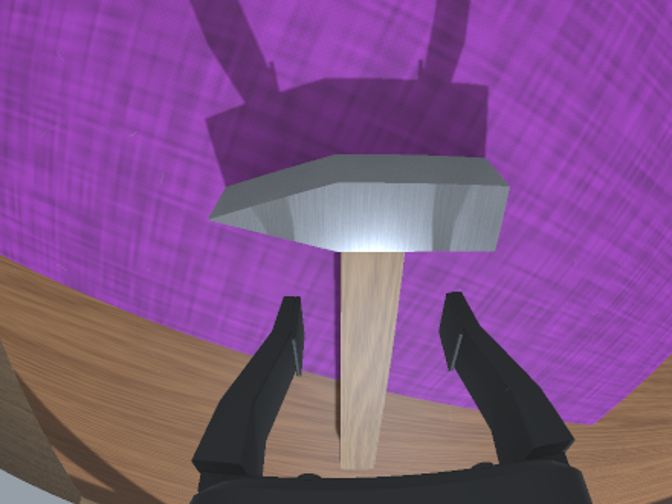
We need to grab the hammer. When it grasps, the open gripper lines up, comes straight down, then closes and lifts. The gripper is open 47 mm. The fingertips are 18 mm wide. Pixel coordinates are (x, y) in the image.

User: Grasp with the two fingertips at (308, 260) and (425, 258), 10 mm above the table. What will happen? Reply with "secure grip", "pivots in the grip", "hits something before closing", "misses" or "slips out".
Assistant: secure grip
